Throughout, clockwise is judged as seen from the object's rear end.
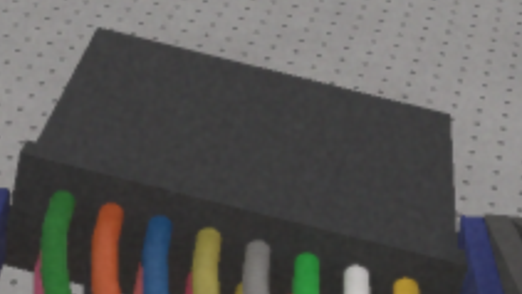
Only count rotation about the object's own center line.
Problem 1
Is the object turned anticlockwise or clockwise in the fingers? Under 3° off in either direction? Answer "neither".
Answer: Clockwise

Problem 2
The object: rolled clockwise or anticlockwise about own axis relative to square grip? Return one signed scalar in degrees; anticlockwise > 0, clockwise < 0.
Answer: -9
